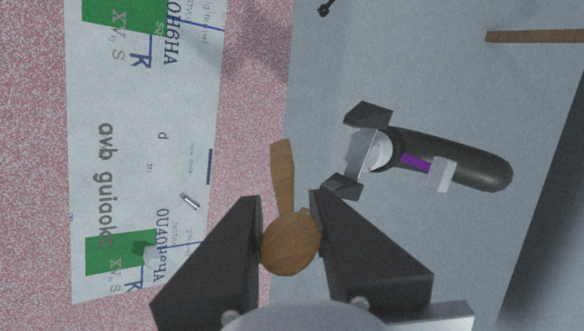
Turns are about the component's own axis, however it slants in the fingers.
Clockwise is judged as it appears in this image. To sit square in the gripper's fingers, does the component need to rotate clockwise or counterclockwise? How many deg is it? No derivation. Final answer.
Clockwise, 14 degrees
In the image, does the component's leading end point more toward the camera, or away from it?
Away
